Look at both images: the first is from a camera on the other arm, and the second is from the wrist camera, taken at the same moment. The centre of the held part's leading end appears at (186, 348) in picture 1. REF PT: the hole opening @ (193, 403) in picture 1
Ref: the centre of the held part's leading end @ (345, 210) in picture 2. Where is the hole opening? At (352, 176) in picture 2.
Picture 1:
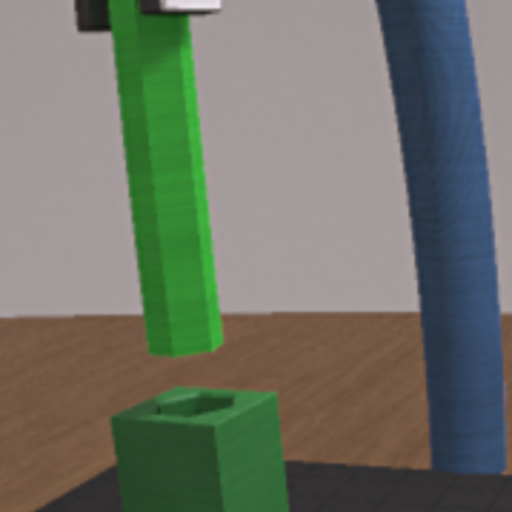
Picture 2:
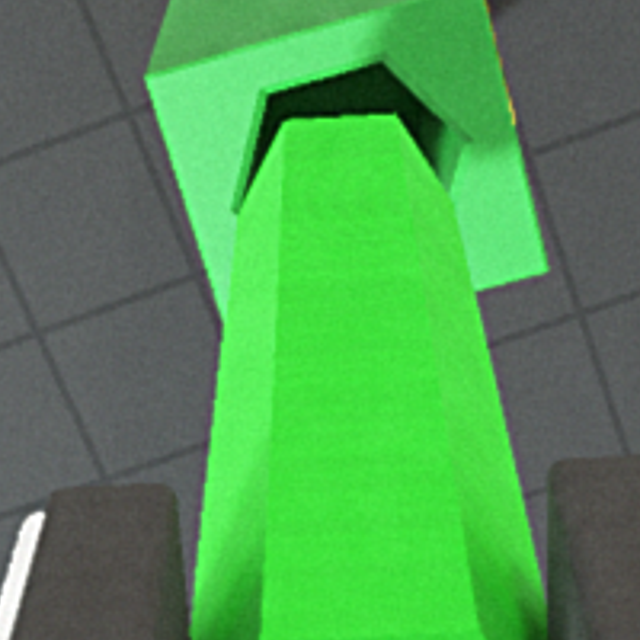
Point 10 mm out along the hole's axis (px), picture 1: (189, 370)
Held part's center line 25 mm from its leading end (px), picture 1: (175, 260)
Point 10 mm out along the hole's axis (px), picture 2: (353, 202)
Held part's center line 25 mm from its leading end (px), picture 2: (350, 291)
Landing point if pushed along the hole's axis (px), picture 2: (342, 166)
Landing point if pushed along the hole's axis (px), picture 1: (192, 405)
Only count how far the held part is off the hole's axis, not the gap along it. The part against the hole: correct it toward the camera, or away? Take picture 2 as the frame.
away
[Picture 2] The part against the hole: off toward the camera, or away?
toward the camera
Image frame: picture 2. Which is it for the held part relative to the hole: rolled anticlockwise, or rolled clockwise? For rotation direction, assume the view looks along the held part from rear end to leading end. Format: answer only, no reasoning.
Clockwise
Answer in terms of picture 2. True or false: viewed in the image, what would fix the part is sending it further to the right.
True
